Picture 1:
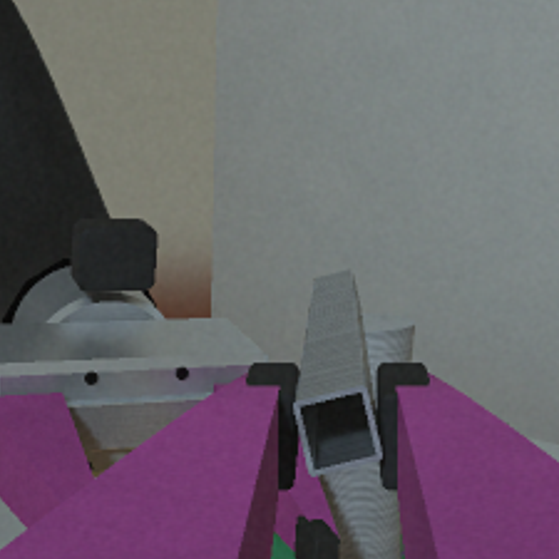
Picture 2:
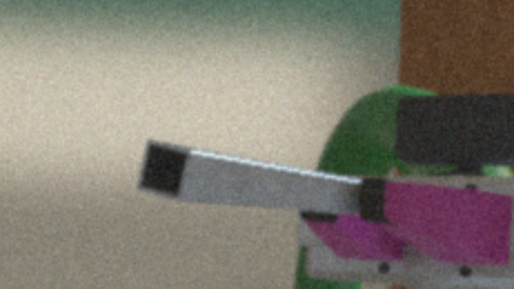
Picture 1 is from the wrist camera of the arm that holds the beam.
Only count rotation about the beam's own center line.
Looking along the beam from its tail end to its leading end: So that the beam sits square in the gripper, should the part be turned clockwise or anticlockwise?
Clockwise
